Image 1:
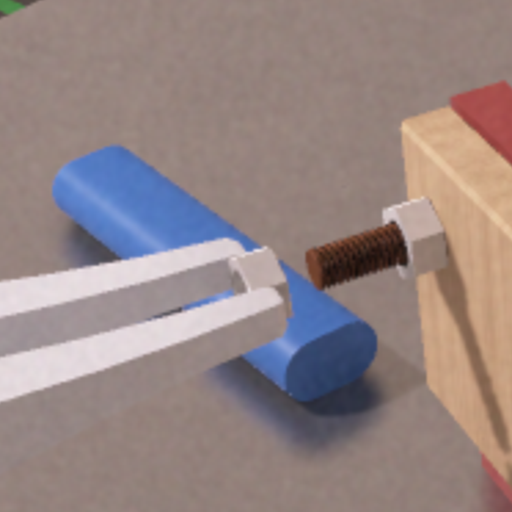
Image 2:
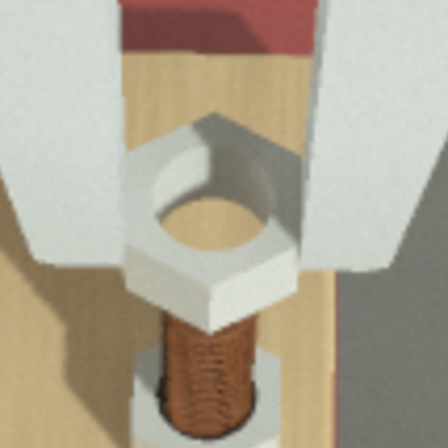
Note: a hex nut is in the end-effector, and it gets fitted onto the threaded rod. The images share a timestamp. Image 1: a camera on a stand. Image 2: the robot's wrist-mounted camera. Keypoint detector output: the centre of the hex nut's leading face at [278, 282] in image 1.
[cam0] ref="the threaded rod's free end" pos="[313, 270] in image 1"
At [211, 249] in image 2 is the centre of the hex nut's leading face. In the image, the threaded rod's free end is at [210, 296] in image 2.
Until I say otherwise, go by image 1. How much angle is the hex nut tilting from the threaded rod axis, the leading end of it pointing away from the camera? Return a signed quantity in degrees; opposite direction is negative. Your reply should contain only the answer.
0
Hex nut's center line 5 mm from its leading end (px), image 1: [252, 290]
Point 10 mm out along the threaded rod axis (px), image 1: [261, 287]
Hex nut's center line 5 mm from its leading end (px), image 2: [212, 212]
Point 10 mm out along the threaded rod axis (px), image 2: [212, 226]
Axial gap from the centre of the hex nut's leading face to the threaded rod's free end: 6.8 mm
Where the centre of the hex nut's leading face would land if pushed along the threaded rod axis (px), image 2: [210, 295]
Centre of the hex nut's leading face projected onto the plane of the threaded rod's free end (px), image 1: [313, 270]

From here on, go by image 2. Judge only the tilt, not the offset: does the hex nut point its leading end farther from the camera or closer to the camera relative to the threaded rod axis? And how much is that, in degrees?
0 degrees
